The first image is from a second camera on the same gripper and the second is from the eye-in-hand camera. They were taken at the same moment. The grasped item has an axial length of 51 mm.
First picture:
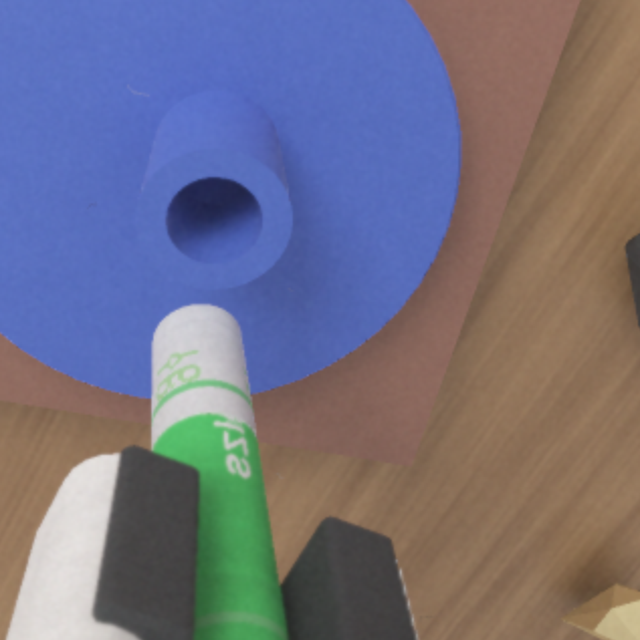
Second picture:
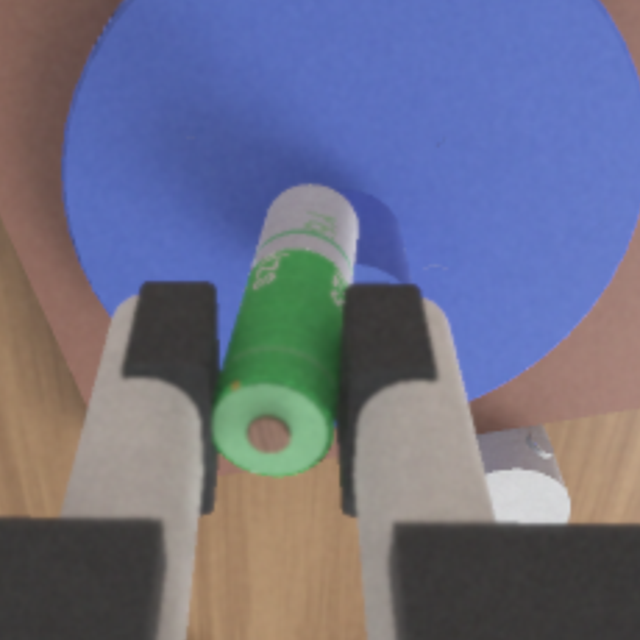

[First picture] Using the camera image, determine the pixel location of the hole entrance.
(214, 221)

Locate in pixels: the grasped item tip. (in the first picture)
(197, 338)

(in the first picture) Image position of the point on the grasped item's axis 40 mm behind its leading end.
(216, 618)

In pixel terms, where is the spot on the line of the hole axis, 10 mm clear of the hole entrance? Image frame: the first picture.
(213, 257)

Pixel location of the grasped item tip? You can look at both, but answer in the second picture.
(311, 226)

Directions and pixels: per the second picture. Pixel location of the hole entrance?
(346, 327)

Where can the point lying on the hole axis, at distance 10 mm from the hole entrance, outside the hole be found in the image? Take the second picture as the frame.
(349, 362)

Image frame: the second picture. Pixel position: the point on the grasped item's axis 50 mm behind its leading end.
(269, 431)

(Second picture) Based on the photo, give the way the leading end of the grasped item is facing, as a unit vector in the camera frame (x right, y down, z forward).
[0.12, -0.57, 0.81]

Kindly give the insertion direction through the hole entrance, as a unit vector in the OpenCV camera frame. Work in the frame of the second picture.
[0.01, -0.60, 0.80]

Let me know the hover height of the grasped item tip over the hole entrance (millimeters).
1 mm

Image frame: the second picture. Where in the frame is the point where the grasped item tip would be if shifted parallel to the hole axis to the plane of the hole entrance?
(311, 222)

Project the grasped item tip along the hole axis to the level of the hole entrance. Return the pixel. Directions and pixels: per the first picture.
(197, 333)

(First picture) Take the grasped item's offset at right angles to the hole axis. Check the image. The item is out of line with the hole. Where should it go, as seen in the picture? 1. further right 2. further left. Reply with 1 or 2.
1

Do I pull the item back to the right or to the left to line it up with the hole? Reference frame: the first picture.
right

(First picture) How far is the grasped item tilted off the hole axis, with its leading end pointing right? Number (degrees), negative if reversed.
-6

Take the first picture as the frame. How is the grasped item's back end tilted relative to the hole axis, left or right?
Right

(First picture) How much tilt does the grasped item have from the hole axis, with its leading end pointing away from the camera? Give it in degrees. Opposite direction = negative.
-4

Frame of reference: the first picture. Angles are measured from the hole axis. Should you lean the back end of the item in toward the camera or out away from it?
toward

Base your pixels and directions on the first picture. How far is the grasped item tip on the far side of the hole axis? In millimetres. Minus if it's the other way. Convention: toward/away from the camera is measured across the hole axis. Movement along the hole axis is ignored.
+21

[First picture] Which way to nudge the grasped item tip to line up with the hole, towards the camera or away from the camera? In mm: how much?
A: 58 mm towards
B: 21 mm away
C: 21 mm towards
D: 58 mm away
C

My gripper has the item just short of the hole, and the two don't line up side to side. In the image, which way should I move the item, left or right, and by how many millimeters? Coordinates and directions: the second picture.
Right, 4 mm

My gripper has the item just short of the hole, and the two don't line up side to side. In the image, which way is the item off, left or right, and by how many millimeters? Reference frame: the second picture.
Left, 4 mm
